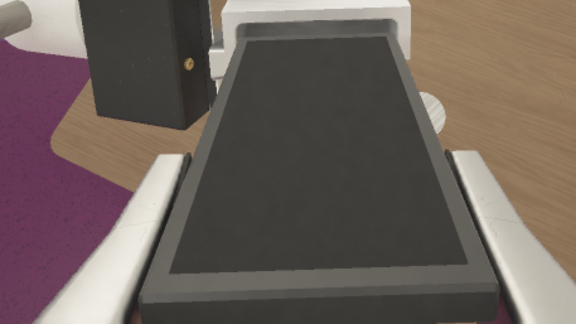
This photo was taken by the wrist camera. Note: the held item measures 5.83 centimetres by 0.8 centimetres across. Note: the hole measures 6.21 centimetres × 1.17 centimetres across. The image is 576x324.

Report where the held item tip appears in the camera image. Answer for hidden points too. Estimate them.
(317, 44)
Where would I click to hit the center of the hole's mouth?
(317, 36)
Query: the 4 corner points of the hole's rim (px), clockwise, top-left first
(235, 24), (397, 19), (397, 48), (237, 53)
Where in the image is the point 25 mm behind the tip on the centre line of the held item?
(317, 70)
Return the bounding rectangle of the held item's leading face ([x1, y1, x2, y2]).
[240, 34, 392, 54]
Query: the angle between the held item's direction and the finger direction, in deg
14.4
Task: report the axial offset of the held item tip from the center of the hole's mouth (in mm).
6.8
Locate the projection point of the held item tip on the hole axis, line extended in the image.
(317, 42)
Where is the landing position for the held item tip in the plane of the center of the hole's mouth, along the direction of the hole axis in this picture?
(316, 38)
